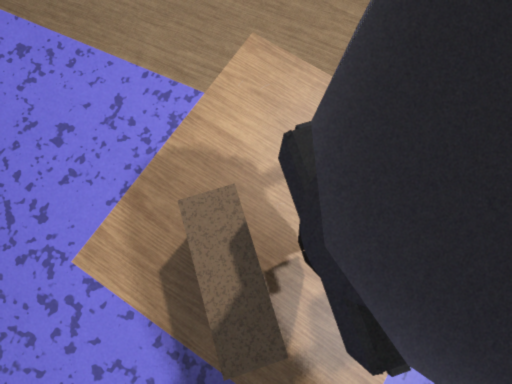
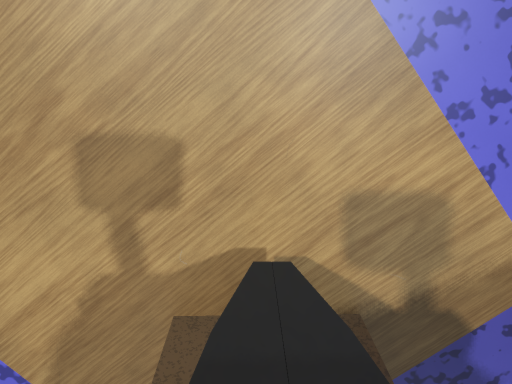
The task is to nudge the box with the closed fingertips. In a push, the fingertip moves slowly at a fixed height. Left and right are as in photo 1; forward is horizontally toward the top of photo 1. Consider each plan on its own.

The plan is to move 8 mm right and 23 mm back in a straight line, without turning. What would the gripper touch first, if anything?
Nothing

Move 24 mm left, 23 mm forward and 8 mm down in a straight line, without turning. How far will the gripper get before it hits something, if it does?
All the way

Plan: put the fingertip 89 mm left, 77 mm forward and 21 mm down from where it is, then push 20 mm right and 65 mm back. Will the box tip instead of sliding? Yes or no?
No

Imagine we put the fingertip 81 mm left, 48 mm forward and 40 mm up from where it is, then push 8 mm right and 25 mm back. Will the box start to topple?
No

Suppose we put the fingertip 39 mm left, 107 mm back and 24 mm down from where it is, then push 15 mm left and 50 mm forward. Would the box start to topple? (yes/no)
no

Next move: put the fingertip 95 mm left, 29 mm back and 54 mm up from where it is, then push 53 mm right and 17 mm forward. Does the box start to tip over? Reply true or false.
true

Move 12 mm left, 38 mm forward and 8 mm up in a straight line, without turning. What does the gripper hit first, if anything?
Nothing
